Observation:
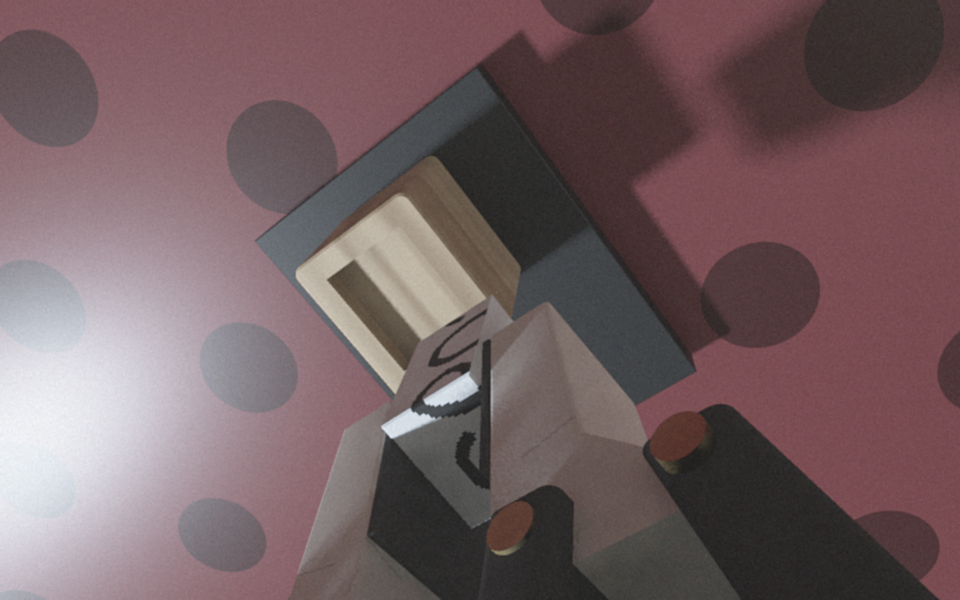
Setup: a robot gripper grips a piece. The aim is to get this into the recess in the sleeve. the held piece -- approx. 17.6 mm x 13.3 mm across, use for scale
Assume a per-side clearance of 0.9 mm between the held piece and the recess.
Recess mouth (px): (401, 301)
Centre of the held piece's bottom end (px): (492, 364)
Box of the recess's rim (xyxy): [326, 225, 477, 371]
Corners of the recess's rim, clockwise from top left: (326, 279), (399, 225), (477, 323), (404, 371)
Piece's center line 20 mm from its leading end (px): (473, 442)
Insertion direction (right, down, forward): [0.11, -0.38, 0.92]
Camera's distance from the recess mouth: 12.2 cm
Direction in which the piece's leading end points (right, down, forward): [0.13, -0.39, 0.91]
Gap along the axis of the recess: 10 mm
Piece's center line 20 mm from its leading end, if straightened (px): (475, 440)
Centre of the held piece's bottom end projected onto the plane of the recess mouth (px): (498, 334)
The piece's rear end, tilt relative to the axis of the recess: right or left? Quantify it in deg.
Left, 1°
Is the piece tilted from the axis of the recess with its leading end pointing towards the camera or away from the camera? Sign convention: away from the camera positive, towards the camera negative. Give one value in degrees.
-1
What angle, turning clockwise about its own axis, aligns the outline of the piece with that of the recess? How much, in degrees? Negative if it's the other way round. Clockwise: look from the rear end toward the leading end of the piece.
0
